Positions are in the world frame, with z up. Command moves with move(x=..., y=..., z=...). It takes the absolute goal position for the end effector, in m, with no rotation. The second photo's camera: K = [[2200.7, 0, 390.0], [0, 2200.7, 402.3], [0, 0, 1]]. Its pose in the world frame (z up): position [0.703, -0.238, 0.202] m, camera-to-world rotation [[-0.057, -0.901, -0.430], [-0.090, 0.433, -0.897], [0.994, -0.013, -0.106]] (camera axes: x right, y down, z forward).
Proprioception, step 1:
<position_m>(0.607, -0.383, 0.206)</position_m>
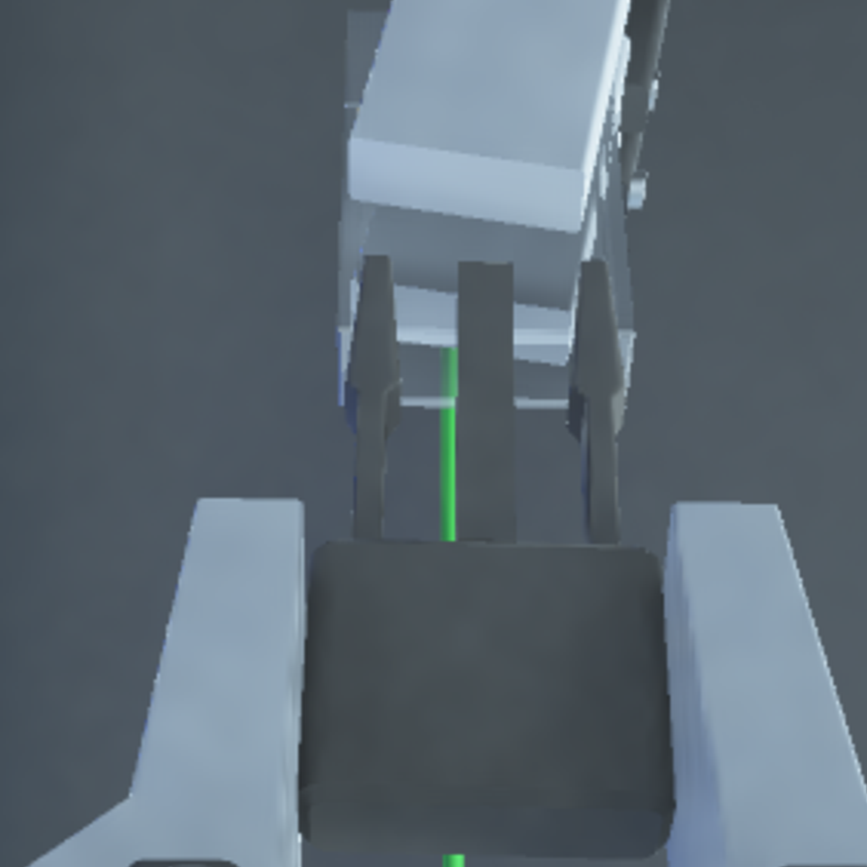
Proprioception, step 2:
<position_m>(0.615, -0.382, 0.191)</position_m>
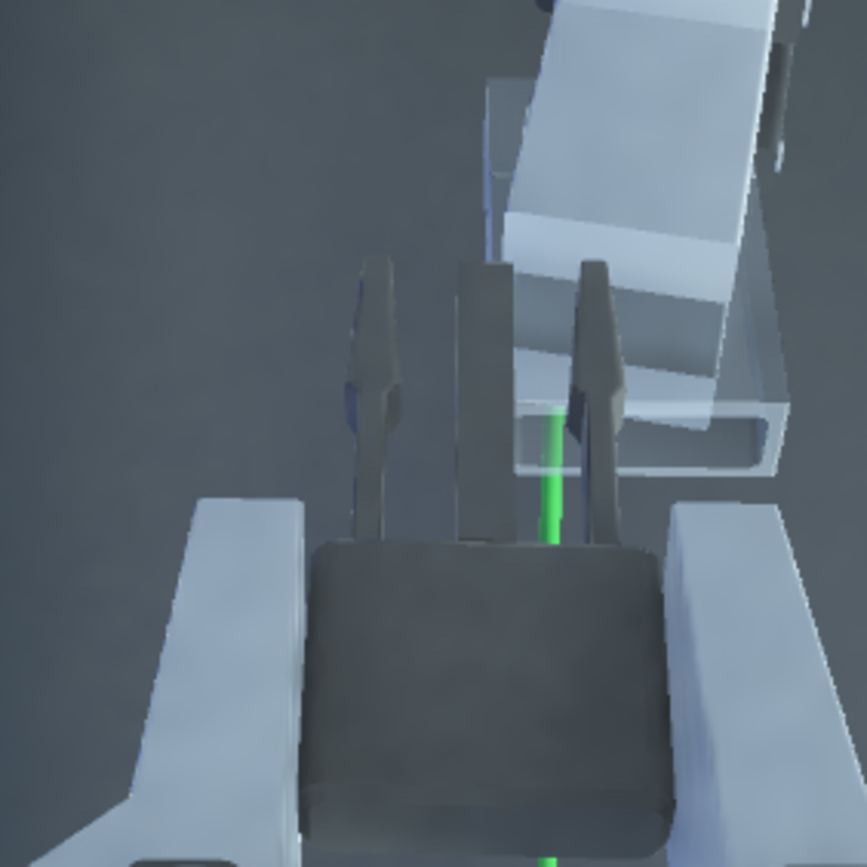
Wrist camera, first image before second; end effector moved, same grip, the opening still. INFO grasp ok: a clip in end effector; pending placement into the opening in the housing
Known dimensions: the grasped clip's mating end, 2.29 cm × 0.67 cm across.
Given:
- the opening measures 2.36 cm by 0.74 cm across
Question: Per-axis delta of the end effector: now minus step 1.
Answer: (0.008, 0.001, -0.015)
